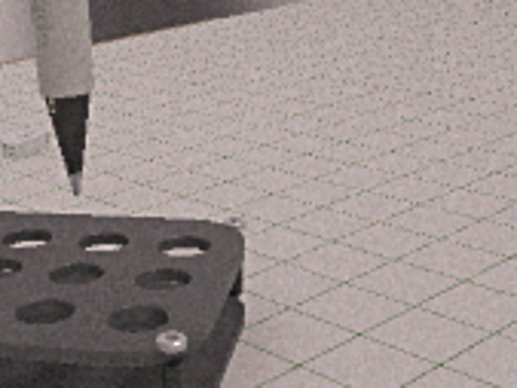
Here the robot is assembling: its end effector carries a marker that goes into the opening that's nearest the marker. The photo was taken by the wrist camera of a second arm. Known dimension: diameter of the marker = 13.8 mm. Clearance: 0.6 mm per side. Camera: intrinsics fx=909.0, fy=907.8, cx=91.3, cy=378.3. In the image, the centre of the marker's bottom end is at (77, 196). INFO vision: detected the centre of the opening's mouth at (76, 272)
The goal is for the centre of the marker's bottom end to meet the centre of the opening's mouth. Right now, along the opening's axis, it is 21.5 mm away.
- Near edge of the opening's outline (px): (77, 283)
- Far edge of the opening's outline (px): (75, 262)
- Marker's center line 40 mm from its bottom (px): (61, 34)
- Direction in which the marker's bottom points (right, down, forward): [0.09, 0.87, 0.49]
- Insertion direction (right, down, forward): [0.07, 0.87, 0.49]
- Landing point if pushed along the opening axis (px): (83, 273)

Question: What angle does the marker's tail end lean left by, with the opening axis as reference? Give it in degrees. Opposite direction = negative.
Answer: 0.8

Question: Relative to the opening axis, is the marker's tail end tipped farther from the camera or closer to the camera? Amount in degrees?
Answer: Closer, 0.3 deg
